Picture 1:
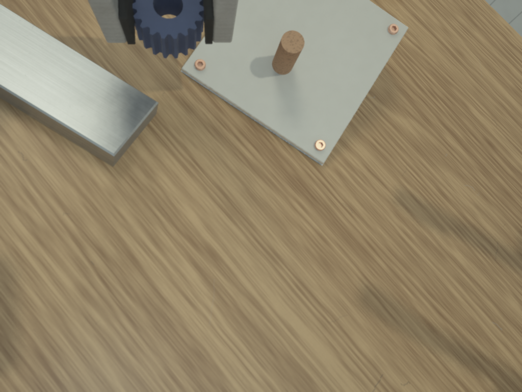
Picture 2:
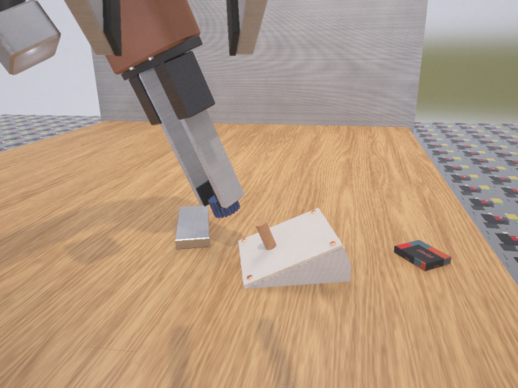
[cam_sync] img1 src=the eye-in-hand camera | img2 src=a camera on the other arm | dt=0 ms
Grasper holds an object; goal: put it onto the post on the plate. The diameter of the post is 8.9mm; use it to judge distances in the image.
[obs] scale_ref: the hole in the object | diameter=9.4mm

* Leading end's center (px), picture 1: (169, 27)
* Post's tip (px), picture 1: (292, 41)
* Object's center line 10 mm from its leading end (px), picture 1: (168, 11)
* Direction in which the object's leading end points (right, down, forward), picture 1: [-0.16, 0.13, 0.98]
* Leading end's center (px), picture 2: (227, 211)
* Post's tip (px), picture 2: (260, 223)
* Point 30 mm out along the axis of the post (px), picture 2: (245, 188)
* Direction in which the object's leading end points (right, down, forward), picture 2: [0.34, 0.87, 0.35]
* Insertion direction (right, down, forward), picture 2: [0.37, 0.86, 0.34]
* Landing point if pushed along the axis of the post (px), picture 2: (229, 216)
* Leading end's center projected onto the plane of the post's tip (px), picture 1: (170, 33)

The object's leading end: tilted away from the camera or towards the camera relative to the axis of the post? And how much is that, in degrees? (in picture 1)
2° towards
